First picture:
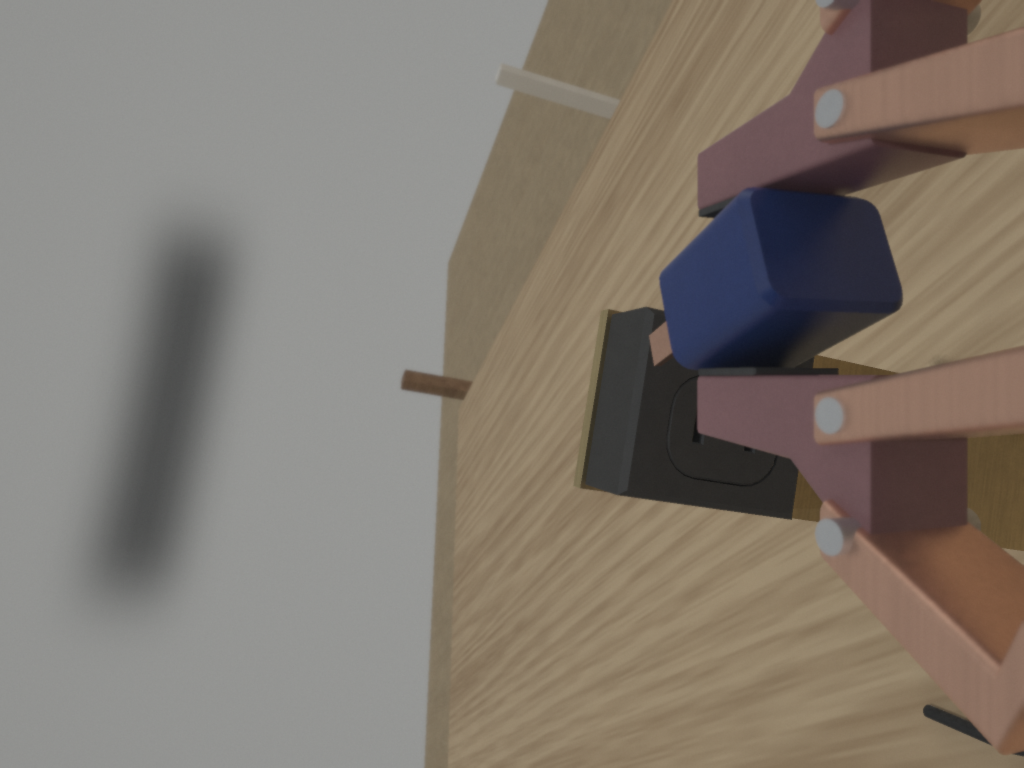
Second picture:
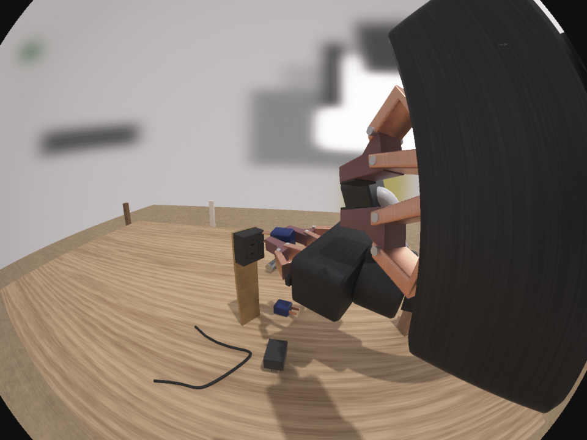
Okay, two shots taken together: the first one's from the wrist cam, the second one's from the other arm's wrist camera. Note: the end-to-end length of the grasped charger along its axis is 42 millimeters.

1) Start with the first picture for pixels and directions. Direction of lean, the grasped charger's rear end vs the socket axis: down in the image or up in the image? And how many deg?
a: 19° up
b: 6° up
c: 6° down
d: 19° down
a

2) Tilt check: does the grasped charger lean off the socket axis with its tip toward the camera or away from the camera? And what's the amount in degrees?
0°

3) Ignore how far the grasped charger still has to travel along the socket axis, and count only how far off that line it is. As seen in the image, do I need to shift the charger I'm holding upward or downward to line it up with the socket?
downward

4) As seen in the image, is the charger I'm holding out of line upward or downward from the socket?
upward

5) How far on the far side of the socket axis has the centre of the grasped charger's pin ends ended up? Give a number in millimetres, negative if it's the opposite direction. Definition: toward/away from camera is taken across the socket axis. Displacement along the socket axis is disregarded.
-14

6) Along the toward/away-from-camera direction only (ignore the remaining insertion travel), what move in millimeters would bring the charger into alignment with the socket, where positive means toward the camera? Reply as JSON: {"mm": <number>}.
{"mm": -14}

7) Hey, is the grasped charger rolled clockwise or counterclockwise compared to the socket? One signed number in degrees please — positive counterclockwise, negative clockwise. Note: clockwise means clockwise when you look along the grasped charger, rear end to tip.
10
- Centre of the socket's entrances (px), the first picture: (726, 431)
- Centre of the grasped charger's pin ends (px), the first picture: (683, 351)
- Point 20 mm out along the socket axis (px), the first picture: (787, 437)
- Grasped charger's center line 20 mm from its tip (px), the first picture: (740, 309)
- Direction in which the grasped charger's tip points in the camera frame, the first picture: [-0.28, 0.33, 0.90]
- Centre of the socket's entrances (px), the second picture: (252, 249)
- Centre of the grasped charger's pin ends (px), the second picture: (263, 236)
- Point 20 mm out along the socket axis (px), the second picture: (263, 253)
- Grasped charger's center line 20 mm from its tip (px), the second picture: (277, 238)
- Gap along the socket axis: 7 mm
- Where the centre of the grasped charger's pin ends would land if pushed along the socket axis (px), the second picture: (259, 235)
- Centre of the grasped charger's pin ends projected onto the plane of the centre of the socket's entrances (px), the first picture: (665, 353)
